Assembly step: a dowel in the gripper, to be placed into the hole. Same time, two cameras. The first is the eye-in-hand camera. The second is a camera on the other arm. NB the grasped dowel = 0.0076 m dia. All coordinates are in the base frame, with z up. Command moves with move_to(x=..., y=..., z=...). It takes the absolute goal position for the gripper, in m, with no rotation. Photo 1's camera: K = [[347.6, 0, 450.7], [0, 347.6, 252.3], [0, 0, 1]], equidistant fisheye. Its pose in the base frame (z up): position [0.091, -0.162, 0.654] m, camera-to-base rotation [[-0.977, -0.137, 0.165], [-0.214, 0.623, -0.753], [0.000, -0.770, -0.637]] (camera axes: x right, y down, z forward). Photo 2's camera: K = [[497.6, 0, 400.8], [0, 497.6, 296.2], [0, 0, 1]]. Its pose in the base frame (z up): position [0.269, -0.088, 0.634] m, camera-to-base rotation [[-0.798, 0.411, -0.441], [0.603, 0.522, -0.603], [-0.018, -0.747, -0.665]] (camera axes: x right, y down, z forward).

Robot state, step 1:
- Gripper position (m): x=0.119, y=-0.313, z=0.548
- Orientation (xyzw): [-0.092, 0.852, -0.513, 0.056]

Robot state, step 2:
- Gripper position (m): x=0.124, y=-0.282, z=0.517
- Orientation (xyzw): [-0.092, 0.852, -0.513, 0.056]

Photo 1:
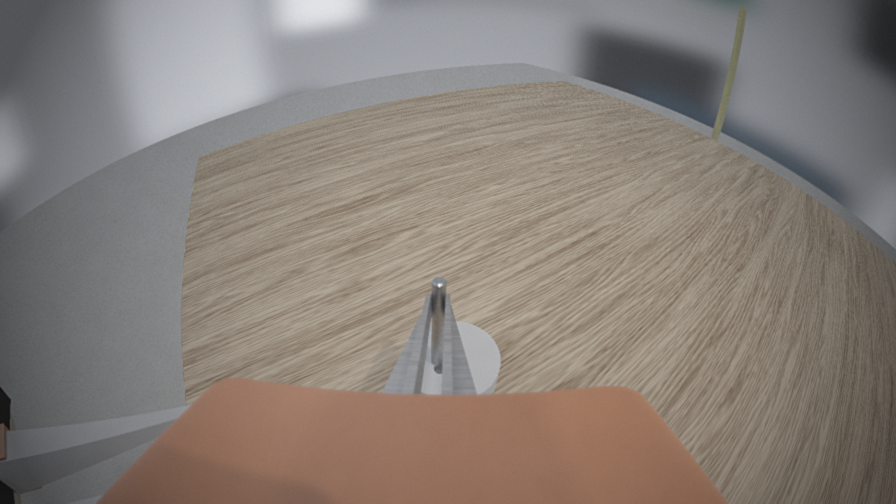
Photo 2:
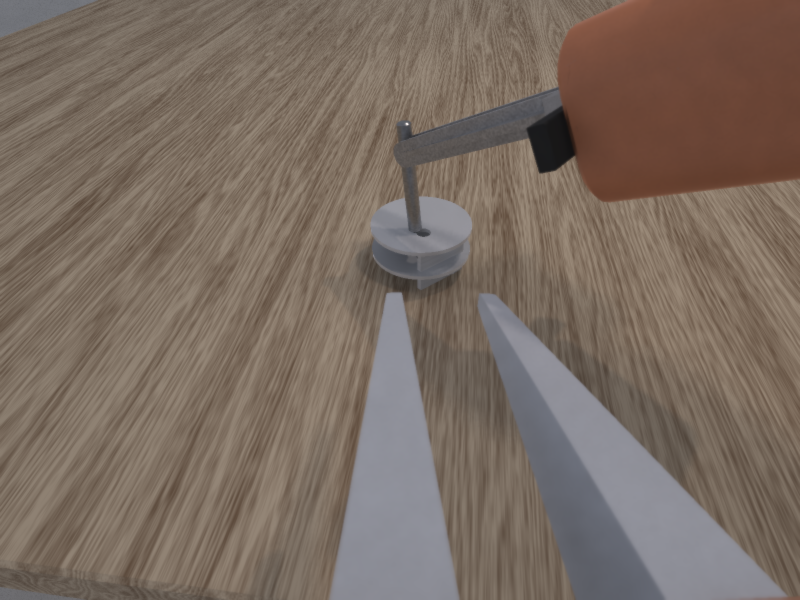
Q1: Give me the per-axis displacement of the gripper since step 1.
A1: x=0.005, y=0.031, z=-0.031

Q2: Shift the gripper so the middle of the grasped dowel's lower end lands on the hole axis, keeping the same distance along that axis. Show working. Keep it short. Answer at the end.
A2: Now at x=0.124, y=-0.282, z=0.517
Move by x=-0.003, y=0.004, z=0.000
x: 0.124 - 0.003 = 0.121
y: -0.282 + 0.004 = -0.278
z: 0.517 + 0.000 = 0.517
Answer: move_to(x=0.121, y=-0.278, z=0.517)

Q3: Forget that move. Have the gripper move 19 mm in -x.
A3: move_to(x=0.105, y=-0.282, z=0.517)
